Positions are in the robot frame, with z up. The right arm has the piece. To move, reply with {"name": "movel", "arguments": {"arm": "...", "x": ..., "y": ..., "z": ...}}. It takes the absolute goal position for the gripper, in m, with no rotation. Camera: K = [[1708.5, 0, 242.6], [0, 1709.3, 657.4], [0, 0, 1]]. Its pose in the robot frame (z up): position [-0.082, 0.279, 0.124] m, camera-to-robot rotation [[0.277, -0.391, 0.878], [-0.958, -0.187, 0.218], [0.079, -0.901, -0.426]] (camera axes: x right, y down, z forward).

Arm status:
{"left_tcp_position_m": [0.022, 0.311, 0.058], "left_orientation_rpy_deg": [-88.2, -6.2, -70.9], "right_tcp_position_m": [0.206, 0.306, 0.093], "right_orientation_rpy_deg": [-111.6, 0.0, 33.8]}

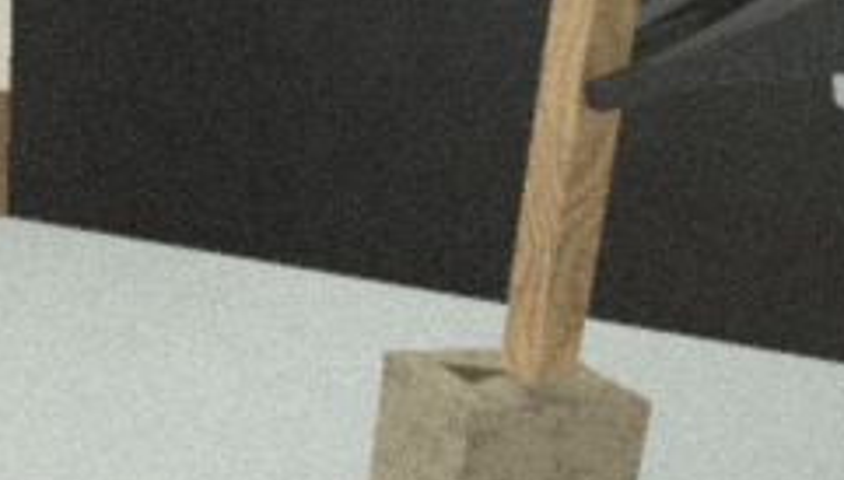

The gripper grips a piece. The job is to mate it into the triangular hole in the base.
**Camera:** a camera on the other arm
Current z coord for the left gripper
0.058 m
